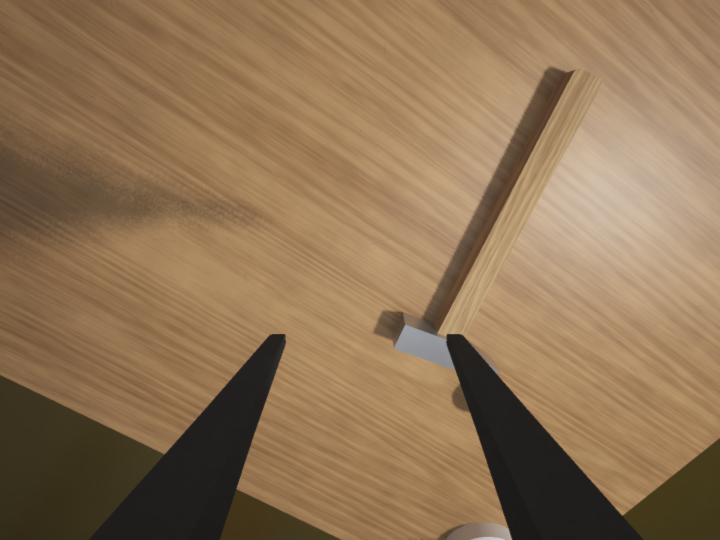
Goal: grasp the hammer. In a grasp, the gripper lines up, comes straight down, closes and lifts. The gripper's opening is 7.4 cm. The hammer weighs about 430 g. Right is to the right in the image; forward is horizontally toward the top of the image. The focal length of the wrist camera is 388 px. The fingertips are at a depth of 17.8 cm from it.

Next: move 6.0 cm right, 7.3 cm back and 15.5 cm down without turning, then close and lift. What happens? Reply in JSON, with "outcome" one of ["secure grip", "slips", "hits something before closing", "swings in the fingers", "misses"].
{"outcome": "secure grip"}

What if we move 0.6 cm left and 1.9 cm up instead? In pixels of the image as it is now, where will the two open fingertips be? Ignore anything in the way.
(262, 360) and (441, 361)

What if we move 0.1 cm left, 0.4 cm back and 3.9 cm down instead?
(297, 309) and (430, 309)

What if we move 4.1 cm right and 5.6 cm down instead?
(373, 291) and (497, 291)

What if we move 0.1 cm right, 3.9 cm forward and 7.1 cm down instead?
(305, 222) and (429, 221)

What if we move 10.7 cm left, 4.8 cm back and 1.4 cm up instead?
(60, 441) and (215, 441)

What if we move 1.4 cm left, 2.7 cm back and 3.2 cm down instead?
(275, 351) and (407, 351)

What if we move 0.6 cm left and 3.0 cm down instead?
(285, 310) and (424, 310)

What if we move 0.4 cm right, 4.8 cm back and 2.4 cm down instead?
(306, 392) and (439, 392)
